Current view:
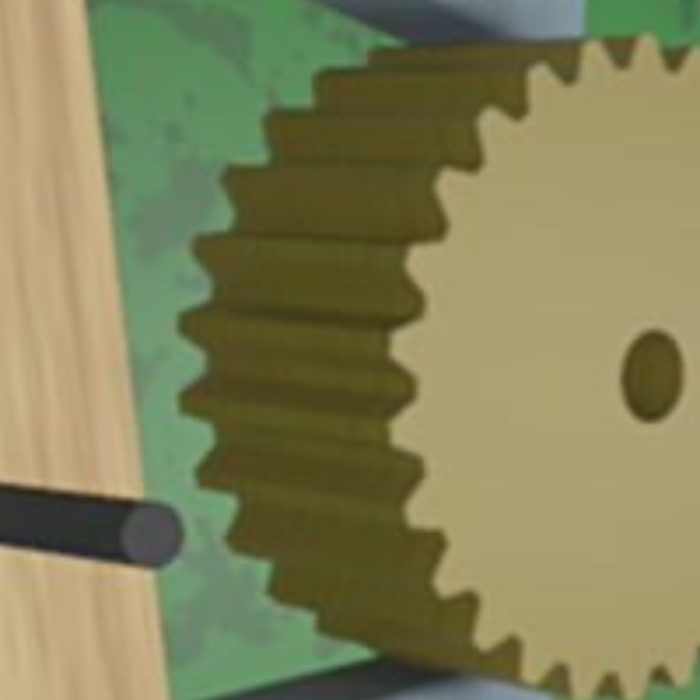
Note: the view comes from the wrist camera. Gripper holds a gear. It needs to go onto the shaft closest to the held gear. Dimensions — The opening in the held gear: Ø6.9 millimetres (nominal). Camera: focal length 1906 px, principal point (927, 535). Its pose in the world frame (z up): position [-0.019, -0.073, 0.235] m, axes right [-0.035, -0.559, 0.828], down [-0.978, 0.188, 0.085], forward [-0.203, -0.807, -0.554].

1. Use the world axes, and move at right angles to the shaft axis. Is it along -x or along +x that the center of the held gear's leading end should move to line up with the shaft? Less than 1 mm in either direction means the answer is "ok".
-x
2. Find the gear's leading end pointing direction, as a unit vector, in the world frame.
[0.04, -0.01, -1.00]
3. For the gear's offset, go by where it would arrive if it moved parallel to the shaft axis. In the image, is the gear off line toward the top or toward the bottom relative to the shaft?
Toward the top
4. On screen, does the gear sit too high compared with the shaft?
Yes
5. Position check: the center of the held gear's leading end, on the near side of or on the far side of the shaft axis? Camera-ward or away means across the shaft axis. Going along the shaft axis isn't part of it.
Near side
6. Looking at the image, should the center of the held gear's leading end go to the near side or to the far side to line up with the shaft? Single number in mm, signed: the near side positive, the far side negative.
-5
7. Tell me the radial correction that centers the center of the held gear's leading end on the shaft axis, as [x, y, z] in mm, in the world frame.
[-18.5, -1.0, 0.0]
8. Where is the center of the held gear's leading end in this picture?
(445, 355)
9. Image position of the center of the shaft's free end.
(154, 535)
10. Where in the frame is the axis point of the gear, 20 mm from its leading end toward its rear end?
(632, 374)
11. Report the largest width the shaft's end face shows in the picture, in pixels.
70 px
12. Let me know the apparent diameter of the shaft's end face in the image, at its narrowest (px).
61 px
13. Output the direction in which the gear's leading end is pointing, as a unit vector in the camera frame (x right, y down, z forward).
[-0.82, -0.12, 0.56]
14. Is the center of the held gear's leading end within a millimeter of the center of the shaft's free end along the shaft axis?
No
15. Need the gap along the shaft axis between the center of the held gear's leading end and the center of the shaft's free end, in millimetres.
43 mm
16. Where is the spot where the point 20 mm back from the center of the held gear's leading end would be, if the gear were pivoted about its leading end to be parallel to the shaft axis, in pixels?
(633, 364)
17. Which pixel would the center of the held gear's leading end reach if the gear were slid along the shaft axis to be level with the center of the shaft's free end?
(120, 339)
